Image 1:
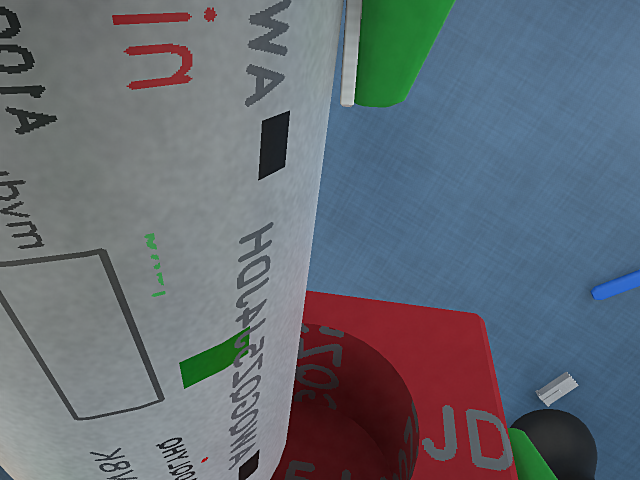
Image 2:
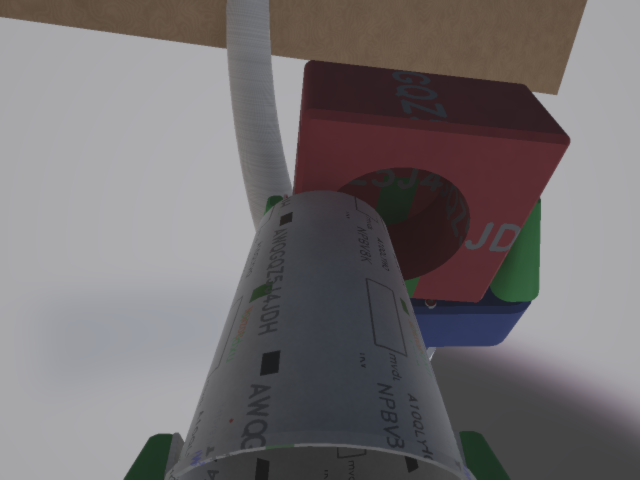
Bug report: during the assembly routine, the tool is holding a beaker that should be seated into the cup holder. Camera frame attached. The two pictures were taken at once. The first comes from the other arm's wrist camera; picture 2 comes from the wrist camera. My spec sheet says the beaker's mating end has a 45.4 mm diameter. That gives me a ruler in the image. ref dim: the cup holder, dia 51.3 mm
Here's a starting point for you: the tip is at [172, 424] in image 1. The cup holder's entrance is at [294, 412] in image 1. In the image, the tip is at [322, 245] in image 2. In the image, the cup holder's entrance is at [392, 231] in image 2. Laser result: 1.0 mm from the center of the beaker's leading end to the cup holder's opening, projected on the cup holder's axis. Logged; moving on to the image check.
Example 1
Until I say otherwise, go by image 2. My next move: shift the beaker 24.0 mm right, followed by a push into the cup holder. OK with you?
Yes. It's already straight, so go ahead.
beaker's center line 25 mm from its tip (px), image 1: [149, 332]
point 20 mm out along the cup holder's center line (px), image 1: [295, 346]
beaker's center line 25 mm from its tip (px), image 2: [321, 300]
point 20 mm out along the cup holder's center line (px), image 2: [400, 275]
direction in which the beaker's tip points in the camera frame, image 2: [0.01, -0.65, 0.76]
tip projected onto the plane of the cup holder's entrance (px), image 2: [322, 243]
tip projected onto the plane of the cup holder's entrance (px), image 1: [173, 427]
